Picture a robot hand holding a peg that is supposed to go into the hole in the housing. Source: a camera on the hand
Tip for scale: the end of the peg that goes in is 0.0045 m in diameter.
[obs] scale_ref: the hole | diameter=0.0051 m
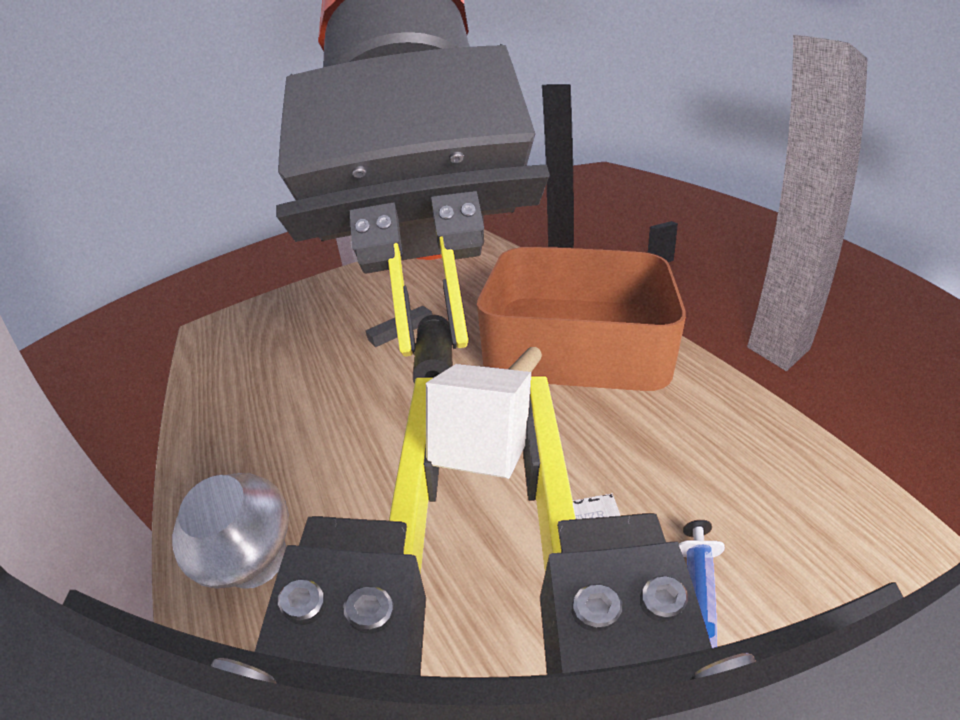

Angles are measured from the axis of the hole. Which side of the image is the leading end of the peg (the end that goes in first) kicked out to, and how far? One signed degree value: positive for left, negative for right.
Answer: -18°
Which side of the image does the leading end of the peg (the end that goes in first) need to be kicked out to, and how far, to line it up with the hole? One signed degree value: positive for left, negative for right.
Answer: 18°
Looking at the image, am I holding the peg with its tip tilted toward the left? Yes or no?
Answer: No
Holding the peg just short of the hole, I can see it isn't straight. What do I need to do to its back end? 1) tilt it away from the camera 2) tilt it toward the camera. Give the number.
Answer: 1
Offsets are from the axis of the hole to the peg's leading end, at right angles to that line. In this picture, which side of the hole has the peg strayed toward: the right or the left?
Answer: It has strayed toward the right.
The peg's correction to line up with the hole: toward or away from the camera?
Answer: Away
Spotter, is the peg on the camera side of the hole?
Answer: Yes
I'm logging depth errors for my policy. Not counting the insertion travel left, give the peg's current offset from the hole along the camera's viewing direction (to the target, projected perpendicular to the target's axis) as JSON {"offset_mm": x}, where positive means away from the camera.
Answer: {"offset_mm": -8.8}
